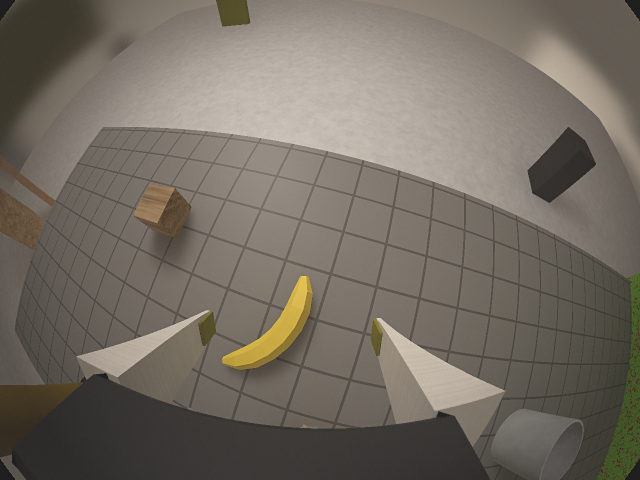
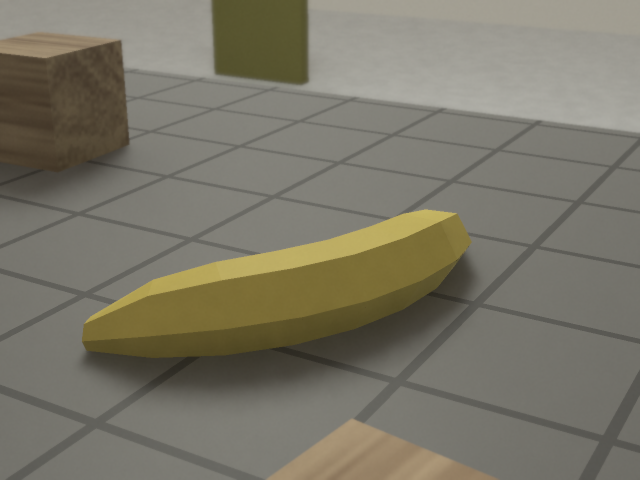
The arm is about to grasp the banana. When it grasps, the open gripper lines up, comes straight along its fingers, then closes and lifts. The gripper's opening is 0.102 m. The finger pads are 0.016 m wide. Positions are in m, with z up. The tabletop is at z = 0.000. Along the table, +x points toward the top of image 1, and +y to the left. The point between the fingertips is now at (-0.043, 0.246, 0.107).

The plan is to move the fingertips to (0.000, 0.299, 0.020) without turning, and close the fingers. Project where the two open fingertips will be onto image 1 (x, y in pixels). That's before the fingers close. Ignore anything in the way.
(206, 281) and (299, 287)

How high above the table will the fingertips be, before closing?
0.020 m

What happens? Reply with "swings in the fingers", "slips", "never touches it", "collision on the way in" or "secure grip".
collision on the way in
